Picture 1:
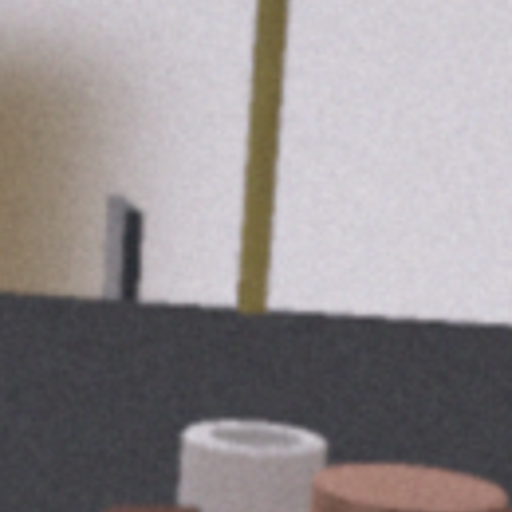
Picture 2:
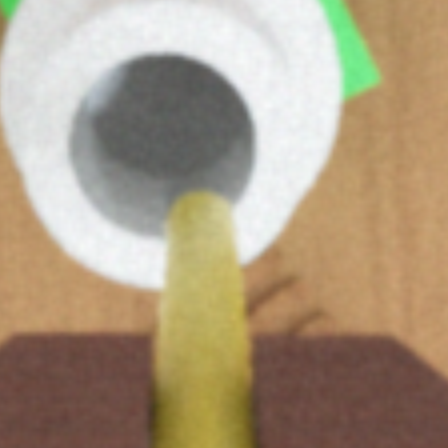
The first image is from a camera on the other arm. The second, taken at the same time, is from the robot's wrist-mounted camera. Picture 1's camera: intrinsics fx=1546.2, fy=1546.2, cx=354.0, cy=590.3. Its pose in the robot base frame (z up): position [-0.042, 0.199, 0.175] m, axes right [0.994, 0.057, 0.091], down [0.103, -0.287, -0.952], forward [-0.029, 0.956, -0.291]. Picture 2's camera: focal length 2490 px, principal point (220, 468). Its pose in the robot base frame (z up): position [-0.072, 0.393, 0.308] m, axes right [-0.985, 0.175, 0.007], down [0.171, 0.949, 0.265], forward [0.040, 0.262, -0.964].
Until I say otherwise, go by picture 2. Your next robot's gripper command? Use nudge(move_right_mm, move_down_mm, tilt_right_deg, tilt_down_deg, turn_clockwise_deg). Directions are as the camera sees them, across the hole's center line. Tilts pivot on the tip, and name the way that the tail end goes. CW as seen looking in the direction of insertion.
nudge(-2.7, -2.8, 0, 0, 0)
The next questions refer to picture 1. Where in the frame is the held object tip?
(251, 311)
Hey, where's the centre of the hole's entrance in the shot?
(255, 436)
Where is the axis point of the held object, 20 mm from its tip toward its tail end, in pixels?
(261, 167)
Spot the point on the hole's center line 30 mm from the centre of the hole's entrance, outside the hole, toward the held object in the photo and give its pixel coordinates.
(270, 223)
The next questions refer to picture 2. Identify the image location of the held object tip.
(201, 226)
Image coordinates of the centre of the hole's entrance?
(163, 147)
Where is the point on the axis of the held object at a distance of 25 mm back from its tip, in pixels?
(202, 303)
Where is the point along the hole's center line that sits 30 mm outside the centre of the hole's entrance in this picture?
(156, 217)
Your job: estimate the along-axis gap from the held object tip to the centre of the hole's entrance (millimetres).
17.4
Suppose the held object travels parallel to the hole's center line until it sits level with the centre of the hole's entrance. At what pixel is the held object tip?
(201, 185)
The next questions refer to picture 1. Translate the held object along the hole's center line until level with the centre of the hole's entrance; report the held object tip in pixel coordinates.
(243, 430)
